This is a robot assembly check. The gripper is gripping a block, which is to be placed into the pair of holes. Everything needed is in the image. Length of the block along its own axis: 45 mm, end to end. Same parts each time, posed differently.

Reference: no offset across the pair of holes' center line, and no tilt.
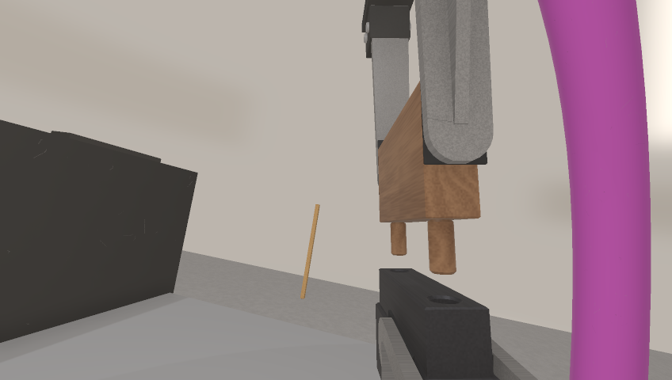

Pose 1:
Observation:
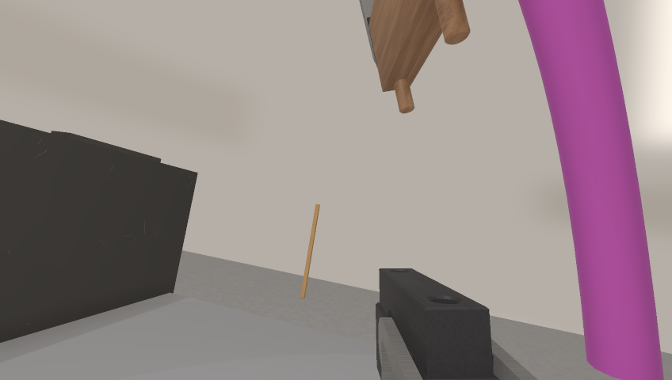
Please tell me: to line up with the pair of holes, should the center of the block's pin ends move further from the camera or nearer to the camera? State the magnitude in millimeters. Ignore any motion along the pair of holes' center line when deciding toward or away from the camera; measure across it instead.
further, 3.0 mm
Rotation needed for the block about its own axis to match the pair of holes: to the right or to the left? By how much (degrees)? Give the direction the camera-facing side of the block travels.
left, 1 degree
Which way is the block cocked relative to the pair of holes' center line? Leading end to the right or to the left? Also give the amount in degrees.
right, 10 degrees
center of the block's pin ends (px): (426, 83)
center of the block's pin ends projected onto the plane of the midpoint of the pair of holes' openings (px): (435, 284)
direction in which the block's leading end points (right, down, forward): [0.18, 0.98, -0.12]

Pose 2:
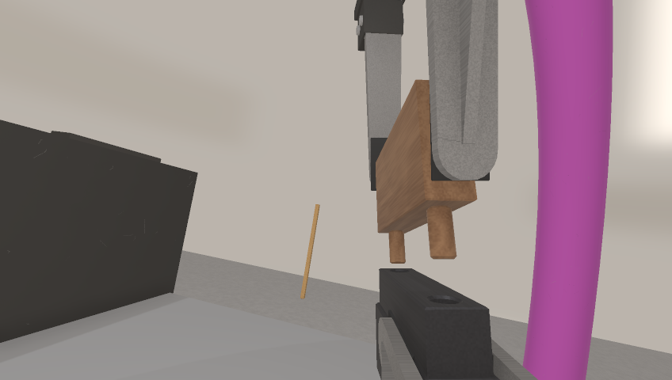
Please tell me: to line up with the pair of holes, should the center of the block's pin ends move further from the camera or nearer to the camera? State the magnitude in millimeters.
nearer, 0.2 mm
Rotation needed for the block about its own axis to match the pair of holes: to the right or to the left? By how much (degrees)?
left, 1 degree
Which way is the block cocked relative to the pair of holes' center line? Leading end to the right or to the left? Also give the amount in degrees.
right, 2 degrees
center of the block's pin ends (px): (415, 261)
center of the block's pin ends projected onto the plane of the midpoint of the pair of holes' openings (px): (416, 281)
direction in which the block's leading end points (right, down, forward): [0.00, 0.96, -0.27]

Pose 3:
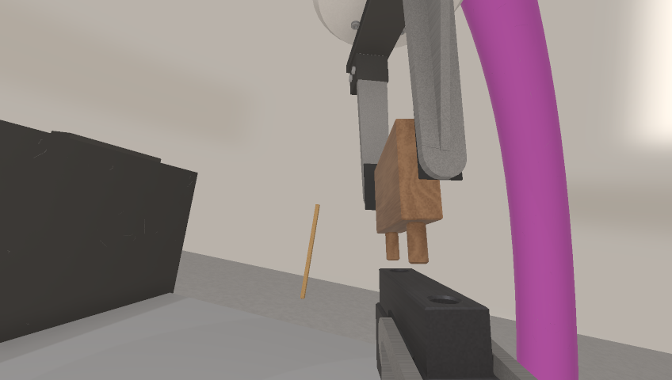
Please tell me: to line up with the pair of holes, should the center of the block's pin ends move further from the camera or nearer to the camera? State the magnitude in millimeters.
nearer, 20.0 mm
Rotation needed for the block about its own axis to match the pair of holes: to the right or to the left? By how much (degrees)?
right, 2 degrees
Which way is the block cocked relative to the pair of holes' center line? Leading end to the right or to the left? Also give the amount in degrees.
right, 2 degrees
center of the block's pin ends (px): (403, 261)
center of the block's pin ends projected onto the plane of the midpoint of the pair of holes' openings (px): (403, 271)
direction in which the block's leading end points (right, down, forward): [0.01, 0.98, -0.22]

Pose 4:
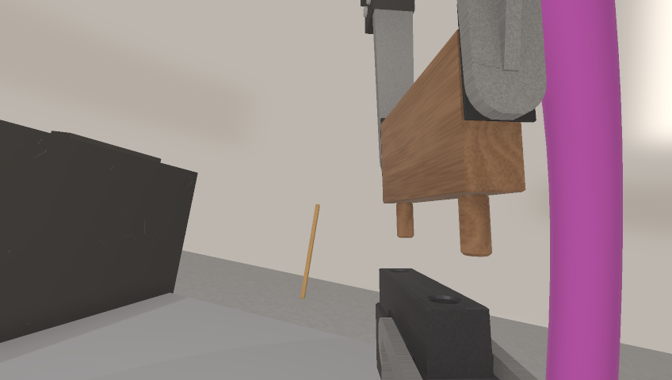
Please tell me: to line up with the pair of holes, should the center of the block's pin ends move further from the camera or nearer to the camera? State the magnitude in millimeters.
further, 7.7 mm
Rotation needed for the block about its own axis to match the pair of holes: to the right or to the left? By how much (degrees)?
left, 4 degrees
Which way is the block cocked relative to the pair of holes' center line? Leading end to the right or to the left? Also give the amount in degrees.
0 degrees
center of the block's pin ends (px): (431, 243)
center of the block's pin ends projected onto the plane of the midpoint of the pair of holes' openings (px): (433, 287)
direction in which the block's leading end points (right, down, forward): [0.01, 1.00, -0.08]
